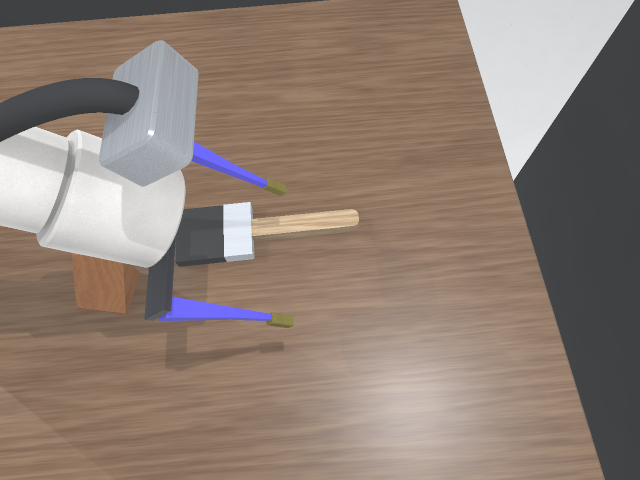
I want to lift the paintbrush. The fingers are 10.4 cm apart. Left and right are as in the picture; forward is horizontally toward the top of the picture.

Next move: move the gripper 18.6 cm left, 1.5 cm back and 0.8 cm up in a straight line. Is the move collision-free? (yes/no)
yes
